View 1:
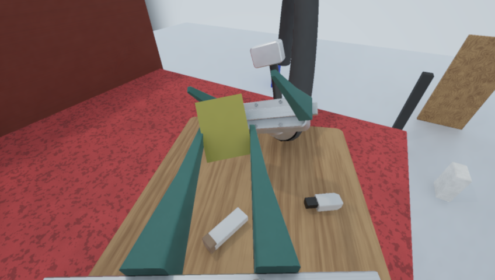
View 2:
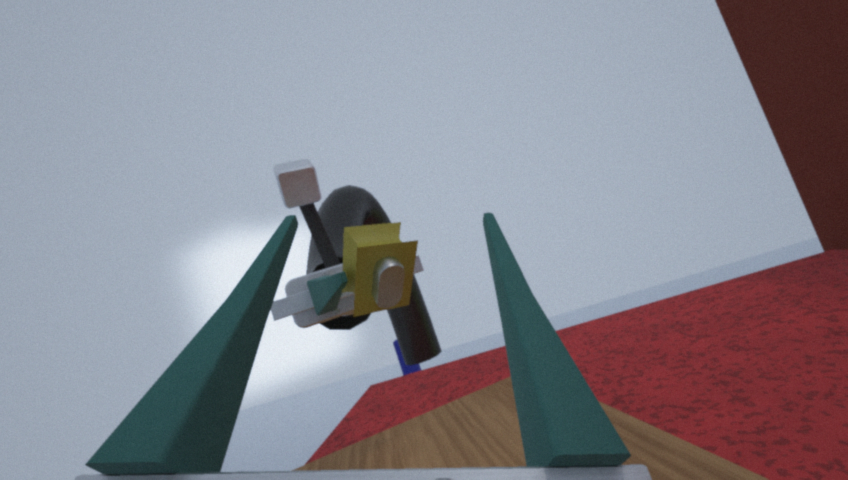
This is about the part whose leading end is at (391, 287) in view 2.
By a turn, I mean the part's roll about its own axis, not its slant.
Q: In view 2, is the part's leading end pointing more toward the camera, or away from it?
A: Toward
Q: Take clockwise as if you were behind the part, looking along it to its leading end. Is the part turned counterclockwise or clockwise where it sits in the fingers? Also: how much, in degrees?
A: Counterclockwise, 10.7°
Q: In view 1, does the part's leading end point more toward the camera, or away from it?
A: Away
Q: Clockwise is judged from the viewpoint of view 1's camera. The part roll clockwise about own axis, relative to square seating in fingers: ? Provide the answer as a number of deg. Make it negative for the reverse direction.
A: -10.7
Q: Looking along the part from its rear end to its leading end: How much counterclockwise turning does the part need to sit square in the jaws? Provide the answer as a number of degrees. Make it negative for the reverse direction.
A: -10.7
